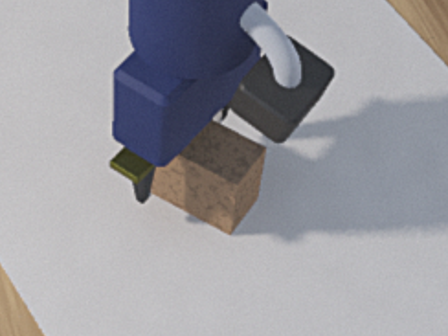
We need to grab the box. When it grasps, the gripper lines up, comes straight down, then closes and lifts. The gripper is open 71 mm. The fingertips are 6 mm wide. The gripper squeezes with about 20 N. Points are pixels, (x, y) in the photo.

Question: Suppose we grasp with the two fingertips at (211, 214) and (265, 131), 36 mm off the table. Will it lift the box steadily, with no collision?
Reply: Yes.
